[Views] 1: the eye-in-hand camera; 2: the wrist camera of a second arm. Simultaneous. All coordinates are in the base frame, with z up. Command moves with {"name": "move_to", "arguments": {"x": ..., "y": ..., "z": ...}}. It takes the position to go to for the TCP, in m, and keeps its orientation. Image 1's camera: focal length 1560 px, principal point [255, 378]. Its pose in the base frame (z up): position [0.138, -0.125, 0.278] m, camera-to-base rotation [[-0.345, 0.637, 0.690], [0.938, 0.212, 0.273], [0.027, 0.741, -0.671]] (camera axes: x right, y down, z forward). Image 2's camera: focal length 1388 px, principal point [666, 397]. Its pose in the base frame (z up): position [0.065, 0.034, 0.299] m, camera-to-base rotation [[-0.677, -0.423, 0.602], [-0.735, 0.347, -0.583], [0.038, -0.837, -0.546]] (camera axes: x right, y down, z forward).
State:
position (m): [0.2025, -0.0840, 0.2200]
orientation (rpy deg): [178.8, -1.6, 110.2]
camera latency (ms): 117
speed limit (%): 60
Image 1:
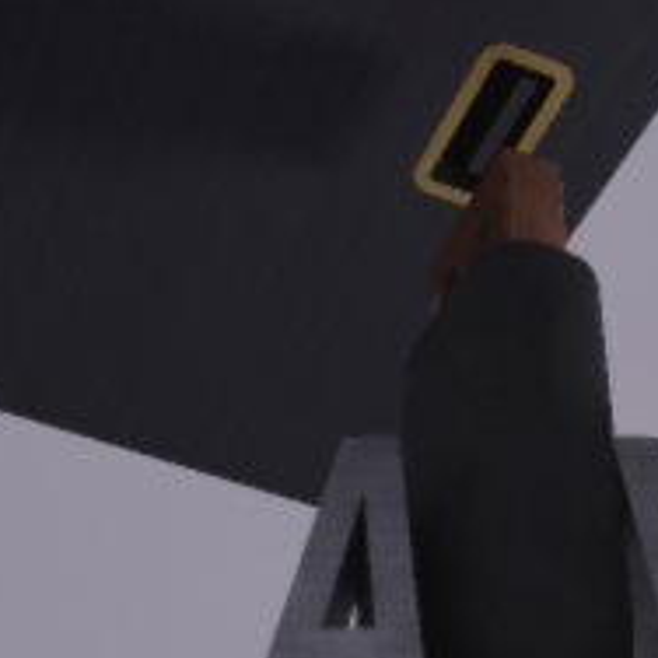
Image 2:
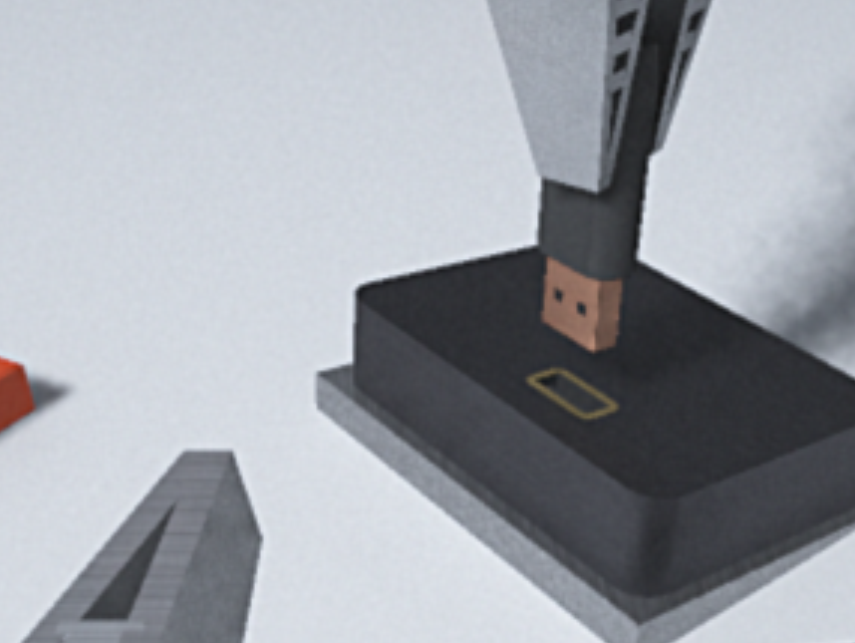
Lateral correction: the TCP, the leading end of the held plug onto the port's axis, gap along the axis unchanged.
{"name": "move_to", "arguments": {"x": 0.2025, "y": -0.0840, "z": 0.2200}}
